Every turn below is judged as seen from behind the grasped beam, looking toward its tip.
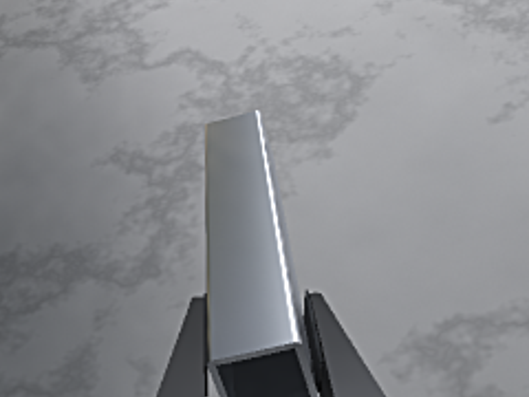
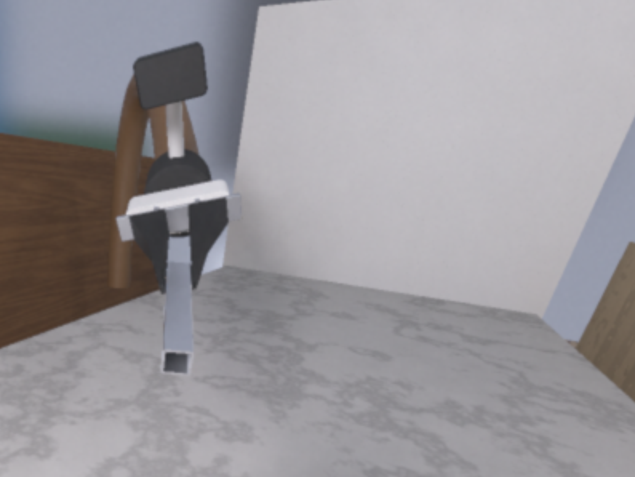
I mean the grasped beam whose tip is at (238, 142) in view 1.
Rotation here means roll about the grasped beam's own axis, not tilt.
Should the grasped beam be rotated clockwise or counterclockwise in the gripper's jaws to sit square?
Clockwise
